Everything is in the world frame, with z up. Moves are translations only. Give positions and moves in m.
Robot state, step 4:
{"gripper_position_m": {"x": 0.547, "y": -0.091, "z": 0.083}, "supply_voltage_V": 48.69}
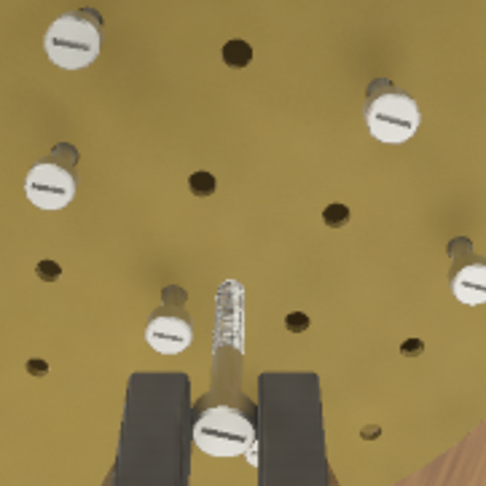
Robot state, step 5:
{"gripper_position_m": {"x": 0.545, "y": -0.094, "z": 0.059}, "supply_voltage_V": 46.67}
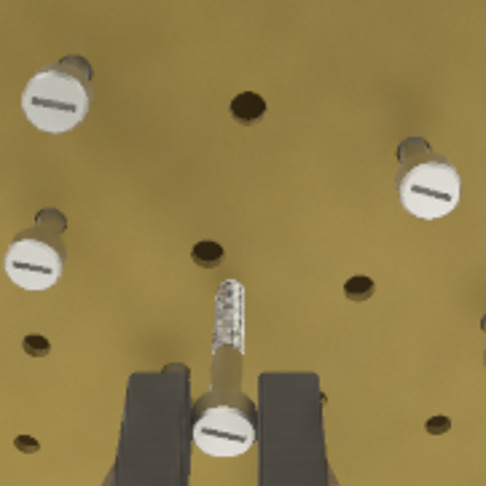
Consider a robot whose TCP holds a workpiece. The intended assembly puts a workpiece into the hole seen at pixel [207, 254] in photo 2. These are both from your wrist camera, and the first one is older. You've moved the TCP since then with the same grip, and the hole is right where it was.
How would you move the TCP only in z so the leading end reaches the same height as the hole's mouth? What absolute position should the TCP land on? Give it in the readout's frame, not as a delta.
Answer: {"x": 0.545, "y": -0.094, "z": 0.059}
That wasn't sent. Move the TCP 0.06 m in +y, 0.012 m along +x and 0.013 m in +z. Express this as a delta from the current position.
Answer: {"x": 0.012, "y": 0.060, "z": 0.013}
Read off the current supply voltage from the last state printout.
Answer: 46.67 V
